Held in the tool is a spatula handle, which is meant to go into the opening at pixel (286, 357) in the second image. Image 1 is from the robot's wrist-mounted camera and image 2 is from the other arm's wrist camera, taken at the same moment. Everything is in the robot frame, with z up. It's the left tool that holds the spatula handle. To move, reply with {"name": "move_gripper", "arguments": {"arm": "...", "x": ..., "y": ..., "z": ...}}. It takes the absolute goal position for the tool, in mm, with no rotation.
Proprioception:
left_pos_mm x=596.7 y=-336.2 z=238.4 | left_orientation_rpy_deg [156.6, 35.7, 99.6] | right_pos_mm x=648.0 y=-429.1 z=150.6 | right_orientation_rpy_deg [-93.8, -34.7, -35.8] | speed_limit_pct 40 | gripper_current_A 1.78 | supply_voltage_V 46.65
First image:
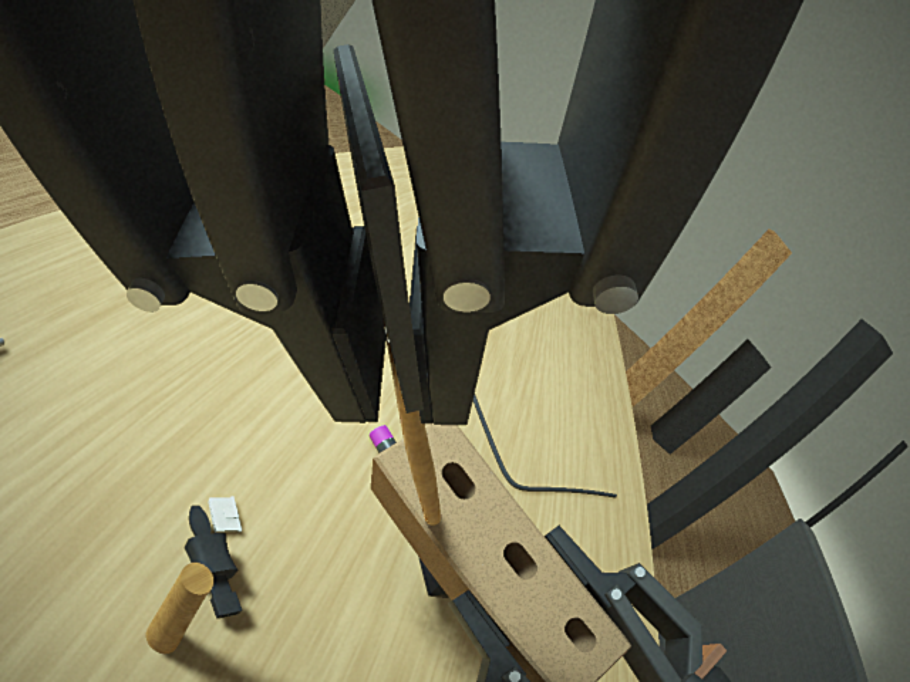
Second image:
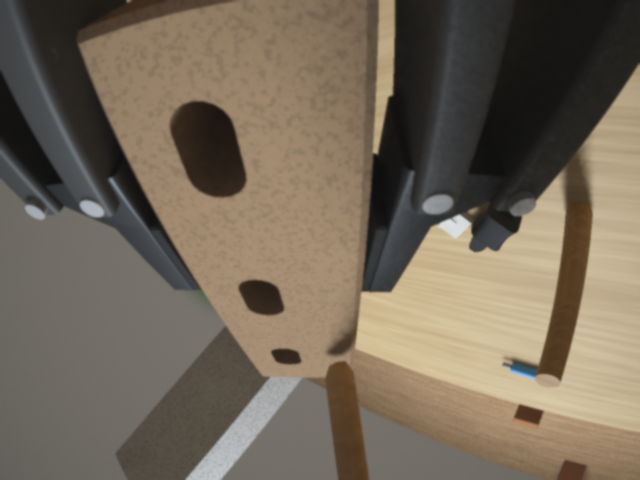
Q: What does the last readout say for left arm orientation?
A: [156.6, 35.7, 99.6]
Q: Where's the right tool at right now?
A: x=648.0 y=-429.1 z=150.6
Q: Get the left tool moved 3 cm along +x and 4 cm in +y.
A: {"name": "move_gripper", "arguments": {"arm": "left", "x": 626.7, "y": -296.2, "z": 238.4}}
